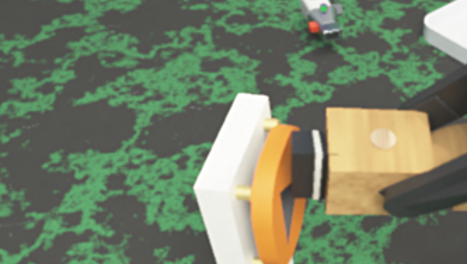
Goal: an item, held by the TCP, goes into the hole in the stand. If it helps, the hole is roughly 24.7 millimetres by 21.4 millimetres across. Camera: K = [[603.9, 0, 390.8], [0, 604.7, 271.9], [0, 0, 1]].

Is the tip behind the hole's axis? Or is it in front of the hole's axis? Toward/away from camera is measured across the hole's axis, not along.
In front

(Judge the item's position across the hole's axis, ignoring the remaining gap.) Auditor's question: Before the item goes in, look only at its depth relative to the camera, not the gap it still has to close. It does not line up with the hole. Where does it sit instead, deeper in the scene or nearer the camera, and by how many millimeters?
Nearer the camera, 15.7 mm

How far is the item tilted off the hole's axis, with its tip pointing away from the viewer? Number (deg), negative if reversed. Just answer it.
-14

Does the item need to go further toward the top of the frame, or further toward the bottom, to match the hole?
Further toward the bottom

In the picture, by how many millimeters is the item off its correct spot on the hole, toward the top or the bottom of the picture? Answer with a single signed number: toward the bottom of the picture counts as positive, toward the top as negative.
-15.4 mm

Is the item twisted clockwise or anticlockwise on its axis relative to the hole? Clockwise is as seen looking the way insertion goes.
Anticlockwise

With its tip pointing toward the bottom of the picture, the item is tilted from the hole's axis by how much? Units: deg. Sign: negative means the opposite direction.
6

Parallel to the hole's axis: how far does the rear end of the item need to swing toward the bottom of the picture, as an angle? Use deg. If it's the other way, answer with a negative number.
6

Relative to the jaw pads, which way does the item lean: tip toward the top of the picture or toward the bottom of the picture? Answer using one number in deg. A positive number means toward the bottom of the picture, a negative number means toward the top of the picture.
12
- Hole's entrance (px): (289,204)
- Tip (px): (291,161)
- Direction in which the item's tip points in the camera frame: [-0.98, 0.01, -0.17]
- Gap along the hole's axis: 3.1 mm
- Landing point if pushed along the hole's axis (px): (282,160)
